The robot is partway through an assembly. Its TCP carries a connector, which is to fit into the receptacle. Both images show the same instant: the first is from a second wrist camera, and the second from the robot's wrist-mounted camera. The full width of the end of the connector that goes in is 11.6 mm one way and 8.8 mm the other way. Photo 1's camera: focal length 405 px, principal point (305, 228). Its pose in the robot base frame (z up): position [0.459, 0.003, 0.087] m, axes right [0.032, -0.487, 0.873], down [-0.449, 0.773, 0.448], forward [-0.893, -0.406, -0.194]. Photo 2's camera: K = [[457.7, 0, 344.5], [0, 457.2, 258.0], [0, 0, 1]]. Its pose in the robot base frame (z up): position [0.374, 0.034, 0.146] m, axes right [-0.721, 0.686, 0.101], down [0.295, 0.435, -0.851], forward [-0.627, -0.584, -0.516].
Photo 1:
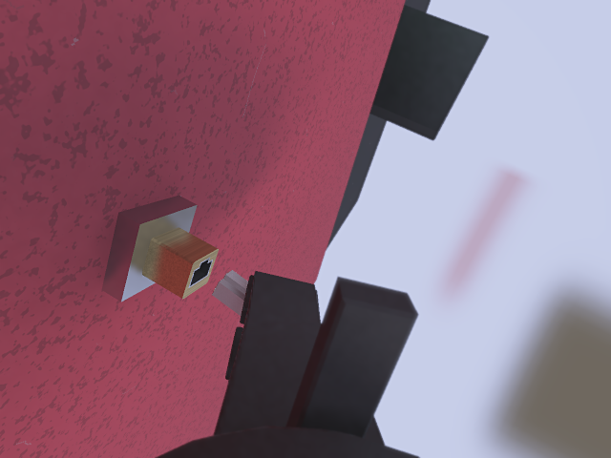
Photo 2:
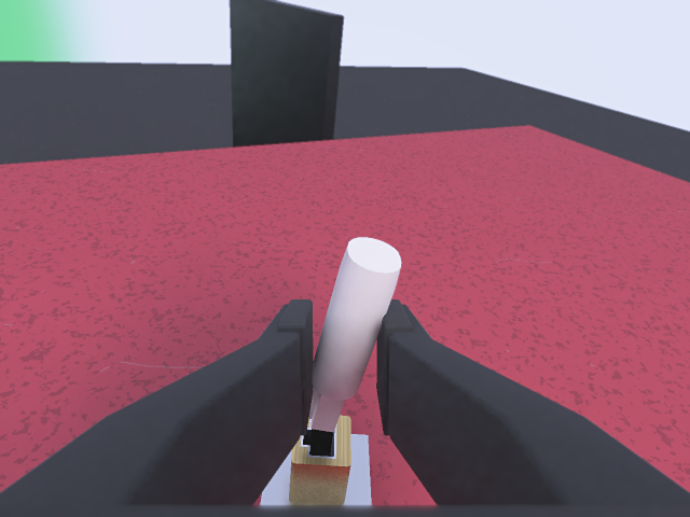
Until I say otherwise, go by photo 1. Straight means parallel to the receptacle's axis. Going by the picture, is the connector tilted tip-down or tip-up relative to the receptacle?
tip-up

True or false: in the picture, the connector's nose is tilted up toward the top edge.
True

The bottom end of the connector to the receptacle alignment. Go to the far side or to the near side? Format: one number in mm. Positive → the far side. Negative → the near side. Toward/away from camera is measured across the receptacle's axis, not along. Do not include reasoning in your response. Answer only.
-0.4

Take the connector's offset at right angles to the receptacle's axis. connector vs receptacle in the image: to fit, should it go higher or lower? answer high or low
low

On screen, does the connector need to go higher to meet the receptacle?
No

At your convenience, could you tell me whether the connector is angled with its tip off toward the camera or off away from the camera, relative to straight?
Toward
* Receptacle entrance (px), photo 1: (201, 273)
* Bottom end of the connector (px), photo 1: (222, 282)
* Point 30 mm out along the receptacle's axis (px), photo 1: (266, 310)
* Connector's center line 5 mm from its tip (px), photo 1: (233, 289)
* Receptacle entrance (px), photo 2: (322, 438)
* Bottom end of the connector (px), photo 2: (323, 414)
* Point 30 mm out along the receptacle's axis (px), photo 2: (331, 365)
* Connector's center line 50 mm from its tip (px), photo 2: (367, 275)
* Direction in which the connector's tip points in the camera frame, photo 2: [-0.24, 0.83, 0.50]
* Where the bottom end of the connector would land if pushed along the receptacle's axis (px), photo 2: (320, 435)
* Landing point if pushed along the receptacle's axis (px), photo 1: (202, 271)
